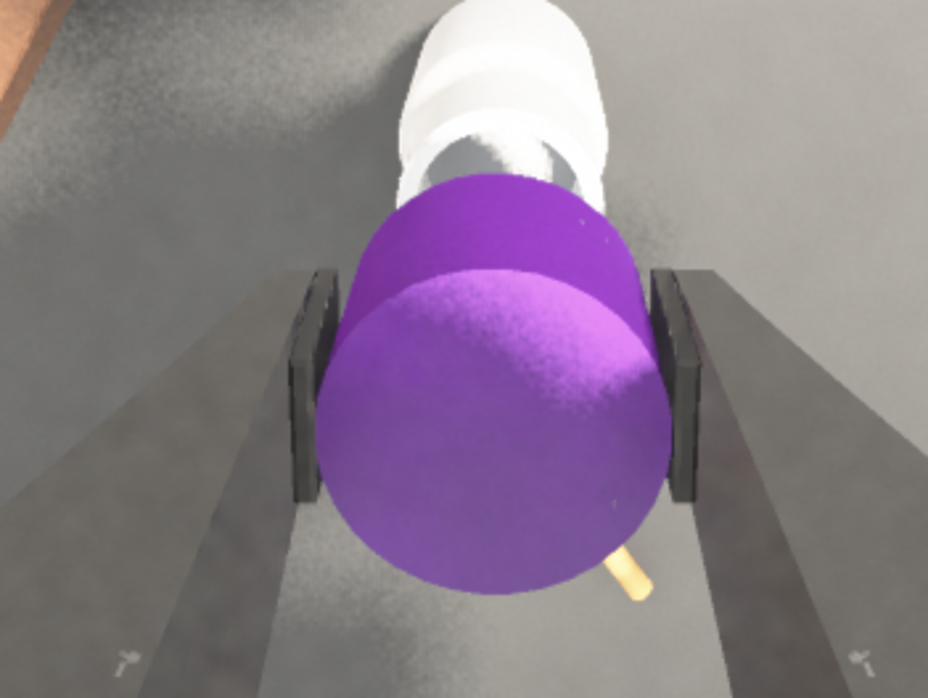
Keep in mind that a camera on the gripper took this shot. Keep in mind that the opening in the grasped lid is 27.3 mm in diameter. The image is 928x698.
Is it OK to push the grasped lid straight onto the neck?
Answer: Yes. It's lined up and straight, so slide it straight on.
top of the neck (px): (500, 209)
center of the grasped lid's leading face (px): (497, 310)
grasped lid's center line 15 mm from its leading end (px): (494, 385)
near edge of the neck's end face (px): (503, 114)
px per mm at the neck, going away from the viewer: 7.5
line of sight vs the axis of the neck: 22°
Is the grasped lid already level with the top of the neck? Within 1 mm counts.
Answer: no
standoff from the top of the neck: 28 mm
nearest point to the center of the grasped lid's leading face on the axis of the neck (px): (496, 311)
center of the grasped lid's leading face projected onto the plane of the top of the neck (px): (500, 209)
